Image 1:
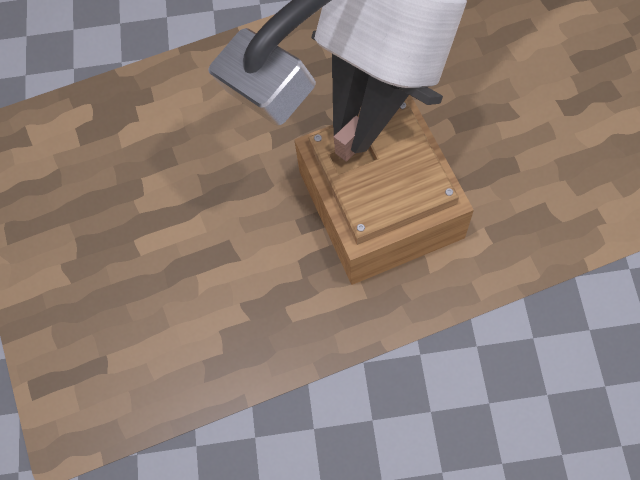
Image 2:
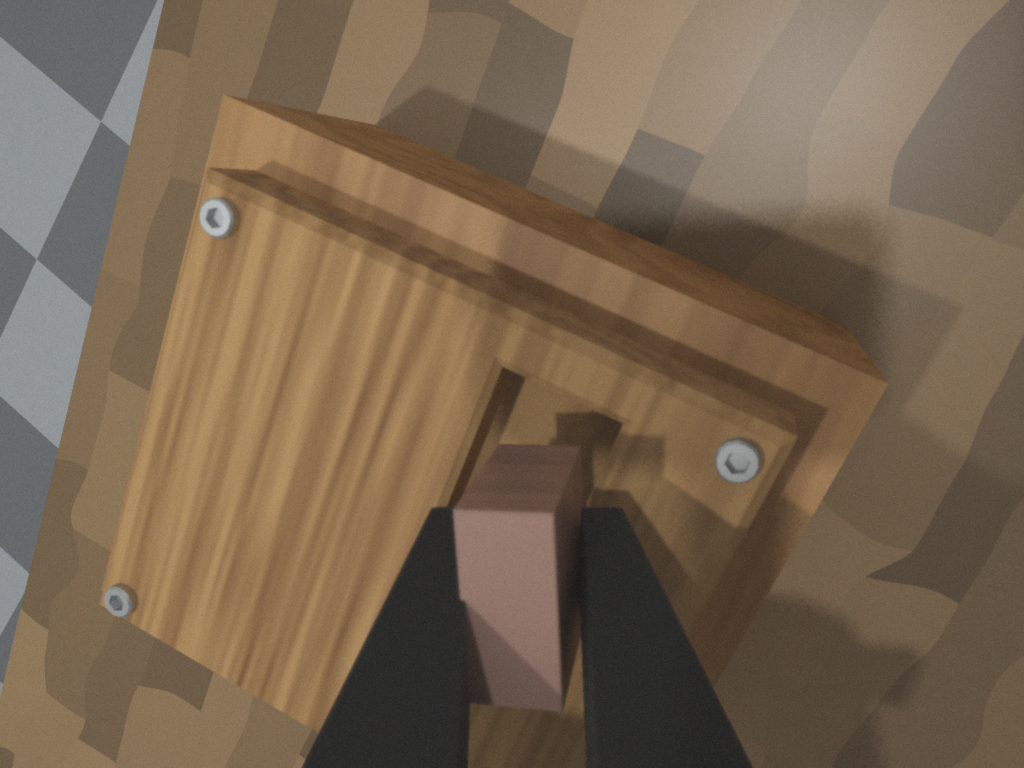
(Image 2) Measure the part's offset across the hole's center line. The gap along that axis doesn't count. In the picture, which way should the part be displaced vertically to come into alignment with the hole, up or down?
Up

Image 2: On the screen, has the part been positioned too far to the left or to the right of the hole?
It has been positioned too far to the right.

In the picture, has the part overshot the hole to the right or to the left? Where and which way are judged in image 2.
It has overshot to the right.

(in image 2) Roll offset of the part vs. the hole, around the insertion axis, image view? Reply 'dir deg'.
ccw 24.6

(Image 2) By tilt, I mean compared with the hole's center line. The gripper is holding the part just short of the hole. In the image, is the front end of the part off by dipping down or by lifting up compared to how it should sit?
up

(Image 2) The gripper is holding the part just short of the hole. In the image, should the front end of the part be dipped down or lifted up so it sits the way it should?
down

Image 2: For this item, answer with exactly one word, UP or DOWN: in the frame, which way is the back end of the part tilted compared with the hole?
DOWN

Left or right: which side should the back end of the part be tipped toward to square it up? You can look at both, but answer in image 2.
Left

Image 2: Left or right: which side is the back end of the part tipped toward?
Right
